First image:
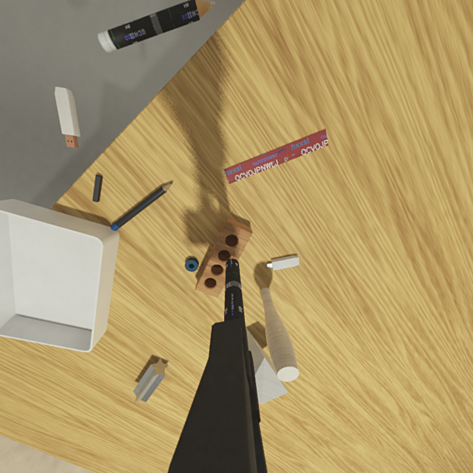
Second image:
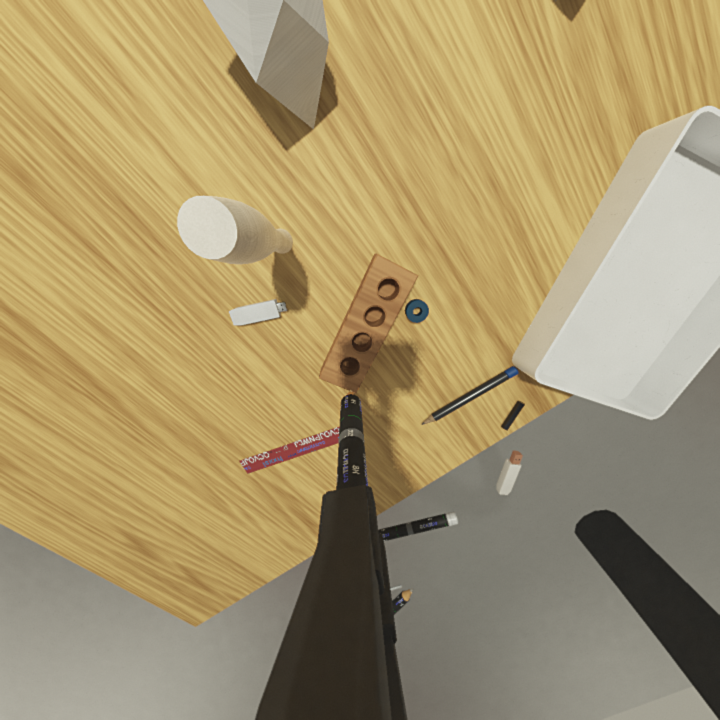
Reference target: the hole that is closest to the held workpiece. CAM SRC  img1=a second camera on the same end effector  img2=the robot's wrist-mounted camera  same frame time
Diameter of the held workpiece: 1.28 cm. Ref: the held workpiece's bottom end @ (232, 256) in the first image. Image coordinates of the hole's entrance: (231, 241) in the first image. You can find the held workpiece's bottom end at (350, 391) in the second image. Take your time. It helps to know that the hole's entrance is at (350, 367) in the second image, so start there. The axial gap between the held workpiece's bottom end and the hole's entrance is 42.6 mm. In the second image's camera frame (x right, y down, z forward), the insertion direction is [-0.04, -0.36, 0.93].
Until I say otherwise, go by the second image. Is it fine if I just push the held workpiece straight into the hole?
Yes. It's lined up and straight, so slide it straight in.
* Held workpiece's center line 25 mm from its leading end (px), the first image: (232, 269)
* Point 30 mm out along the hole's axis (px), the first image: (231, 251)
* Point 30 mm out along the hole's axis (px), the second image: (350, 382)
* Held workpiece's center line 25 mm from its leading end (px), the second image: (350, 410)
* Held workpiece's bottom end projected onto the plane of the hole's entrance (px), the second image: (349, 367)
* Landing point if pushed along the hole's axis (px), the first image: (231, 241)
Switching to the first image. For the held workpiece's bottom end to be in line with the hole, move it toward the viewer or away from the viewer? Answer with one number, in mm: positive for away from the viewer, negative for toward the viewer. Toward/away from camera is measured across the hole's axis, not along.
0.0
